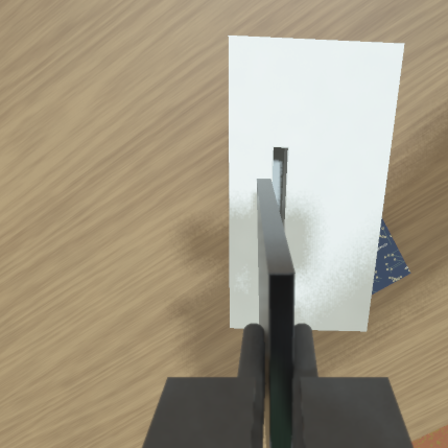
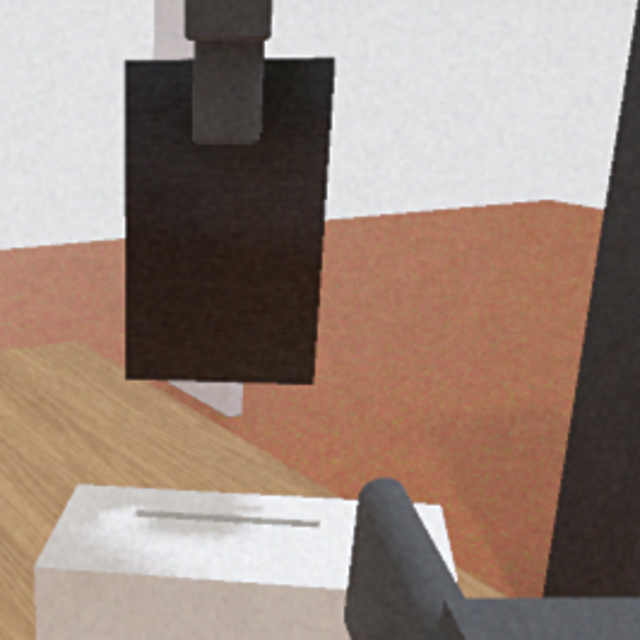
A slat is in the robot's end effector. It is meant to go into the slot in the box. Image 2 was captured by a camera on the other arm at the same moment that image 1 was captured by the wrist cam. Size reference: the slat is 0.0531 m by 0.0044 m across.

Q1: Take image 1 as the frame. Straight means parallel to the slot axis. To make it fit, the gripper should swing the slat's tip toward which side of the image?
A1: Right
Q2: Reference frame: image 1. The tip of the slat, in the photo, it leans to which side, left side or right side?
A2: left
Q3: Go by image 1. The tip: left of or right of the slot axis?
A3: Left
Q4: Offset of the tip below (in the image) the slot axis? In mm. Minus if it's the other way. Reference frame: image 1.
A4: 3.5
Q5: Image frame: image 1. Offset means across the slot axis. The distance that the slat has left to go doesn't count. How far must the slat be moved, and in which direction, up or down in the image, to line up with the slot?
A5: 3.5 mm up
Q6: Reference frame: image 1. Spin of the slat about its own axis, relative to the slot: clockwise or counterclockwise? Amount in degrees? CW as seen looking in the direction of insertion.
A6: Counterclockwise, 2°
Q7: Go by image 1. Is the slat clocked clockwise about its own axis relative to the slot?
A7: No
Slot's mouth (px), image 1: (277, 220)
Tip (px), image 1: (264, 261)
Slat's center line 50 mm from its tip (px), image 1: (272, 326)
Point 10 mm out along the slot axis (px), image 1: (278, 226)
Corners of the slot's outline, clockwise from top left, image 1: (273, 147), (288, 147), (281, 284), (268, 283)
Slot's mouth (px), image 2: (225, 517)
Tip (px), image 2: (218, 380)
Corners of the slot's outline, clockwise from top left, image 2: (136, 508), (319, 519), (319, 527), (133, 515)
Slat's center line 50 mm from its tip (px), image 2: (224, 201)
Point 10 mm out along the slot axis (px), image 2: (227, 486)
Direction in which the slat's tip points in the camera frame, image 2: [0.02, 0.90, 0.43]
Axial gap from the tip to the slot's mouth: 40.2 mm
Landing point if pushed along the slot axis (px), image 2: (214, 510)
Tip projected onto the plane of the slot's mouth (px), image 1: (264, 228)
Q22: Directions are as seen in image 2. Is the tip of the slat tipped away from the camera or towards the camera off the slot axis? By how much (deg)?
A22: Away, 2°
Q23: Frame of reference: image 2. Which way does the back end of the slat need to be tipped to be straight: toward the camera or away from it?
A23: The back end needs to be tipped away from the camera.
